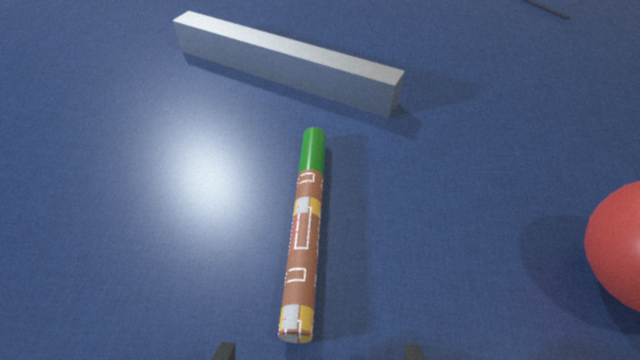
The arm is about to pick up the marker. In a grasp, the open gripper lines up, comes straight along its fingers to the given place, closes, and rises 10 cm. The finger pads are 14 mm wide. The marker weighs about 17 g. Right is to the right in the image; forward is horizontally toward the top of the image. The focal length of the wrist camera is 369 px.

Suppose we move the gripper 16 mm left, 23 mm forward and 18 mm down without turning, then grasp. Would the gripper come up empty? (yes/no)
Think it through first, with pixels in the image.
Open fingertips: [216, 317] and [357, 319]
Their height above the table: 11 mm
Way in: clear.
The fingers overlap it by 9 mm from their tips.
Width at the pads: 15 mm
Once gripped, the pads press on it head-on.
Weight: about 17 g
Center of mass: [307, 215]
The pads can hold that.
Answer: no
